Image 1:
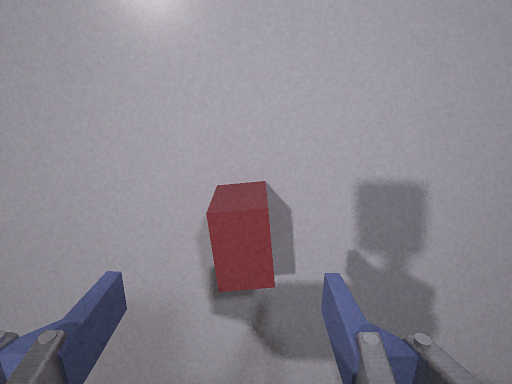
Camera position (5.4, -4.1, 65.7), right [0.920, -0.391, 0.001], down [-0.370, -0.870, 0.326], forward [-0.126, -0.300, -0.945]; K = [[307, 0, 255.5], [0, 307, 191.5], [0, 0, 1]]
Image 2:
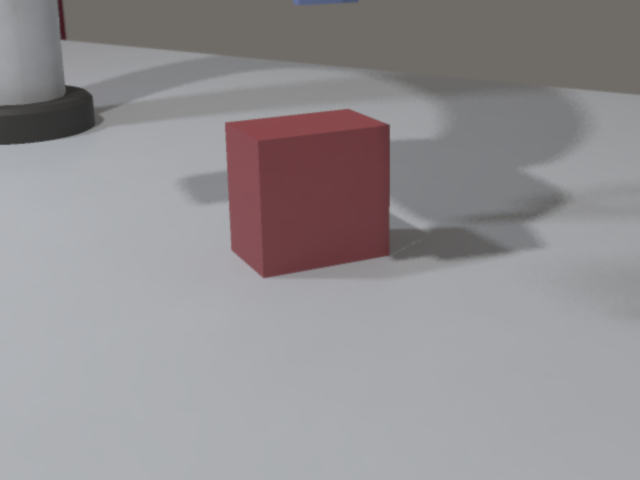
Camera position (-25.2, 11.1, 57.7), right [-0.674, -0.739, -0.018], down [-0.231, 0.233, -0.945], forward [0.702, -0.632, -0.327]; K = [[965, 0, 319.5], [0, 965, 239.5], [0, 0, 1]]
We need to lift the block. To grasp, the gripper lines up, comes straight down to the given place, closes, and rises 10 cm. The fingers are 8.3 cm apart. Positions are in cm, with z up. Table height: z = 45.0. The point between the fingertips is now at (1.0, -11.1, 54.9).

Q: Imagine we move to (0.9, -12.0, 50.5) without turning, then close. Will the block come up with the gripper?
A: No
